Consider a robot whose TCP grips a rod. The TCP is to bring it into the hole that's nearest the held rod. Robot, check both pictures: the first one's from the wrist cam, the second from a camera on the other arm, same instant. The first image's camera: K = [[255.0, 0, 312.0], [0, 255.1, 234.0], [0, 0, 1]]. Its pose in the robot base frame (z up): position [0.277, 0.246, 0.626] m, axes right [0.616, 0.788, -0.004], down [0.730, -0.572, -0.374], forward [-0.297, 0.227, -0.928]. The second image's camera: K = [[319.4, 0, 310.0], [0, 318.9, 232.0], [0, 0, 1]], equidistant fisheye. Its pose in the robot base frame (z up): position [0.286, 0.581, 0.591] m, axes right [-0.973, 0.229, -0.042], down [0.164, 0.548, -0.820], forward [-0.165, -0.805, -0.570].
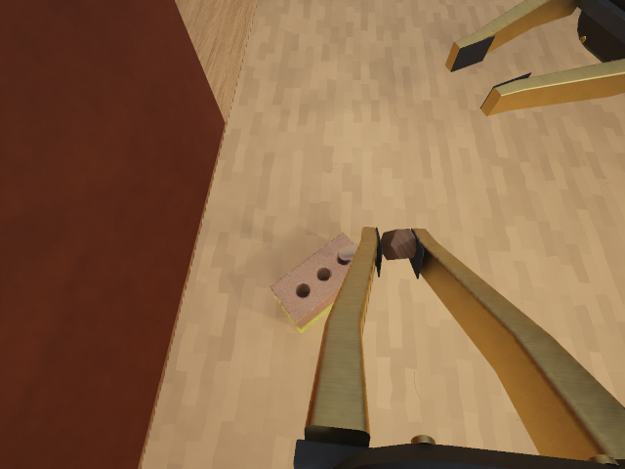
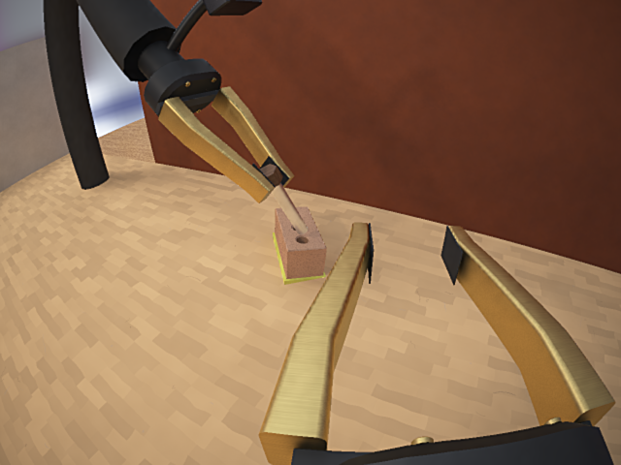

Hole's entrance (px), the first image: (343, 258)
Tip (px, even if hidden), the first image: (344, 253)
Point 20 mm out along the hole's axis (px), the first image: (344, 249)
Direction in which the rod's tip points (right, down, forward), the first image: [-0.33, 0.14, 0.93]
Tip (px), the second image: (302, 230)
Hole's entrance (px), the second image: (302, 239)
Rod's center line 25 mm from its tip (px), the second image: (293, 214)
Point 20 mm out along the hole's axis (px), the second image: (303, 223)
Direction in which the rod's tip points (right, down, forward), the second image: [0.37, 0.62, 0.69]
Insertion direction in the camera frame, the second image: [-0.07, 0.83, 0.55]
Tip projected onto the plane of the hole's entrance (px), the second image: (302, 239)
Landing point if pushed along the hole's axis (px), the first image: (343, 258)
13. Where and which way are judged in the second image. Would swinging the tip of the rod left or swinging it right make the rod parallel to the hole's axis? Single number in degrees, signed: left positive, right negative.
26
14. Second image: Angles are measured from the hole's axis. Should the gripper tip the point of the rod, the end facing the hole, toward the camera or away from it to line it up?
Toward the camera
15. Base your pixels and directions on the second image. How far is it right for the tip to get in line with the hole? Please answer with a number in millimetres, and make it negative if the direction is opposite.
0.3
